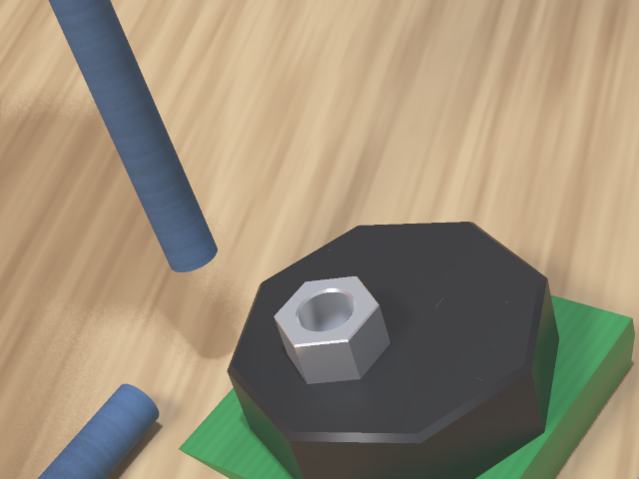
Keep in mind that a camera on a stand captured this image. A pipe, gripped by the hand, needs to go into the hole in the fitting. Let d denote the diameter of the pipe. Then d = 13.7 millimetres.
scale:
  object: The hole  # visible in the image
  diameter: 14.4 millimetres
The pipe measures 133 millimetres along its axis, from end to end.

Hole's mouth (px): [325, 309]
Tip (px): [193, 257]
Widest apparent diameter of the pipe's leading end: 51 px
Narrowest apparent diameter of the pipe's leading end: 24 px
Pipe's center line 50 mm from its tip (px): [122, 97]
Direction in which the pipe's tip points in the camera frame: [0.31, 0.81, 0.50]
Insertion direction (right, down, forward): [0.24, 0.75, 0.62]
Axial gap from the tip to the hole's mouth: 3 mm
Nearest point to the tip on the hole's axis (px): [322, 301]
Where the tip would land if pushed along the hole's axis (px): [197, 265]
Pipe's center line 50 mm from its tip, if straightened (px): [134, 106]
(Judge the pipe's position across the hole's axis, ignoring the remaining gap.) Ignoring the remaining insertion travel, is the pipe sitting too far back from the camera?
Yes.
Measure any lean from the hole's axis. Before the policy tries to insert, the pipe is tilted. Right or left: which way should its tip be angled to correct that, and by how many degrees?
Left, 2 degrees
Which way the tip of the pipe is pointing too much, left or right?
It points too much to the right.
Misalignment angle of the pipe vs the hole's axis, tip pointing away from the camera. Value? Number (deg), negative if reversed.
-8
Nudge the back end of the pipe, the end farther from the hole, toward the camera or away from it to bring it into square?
Toward the camera
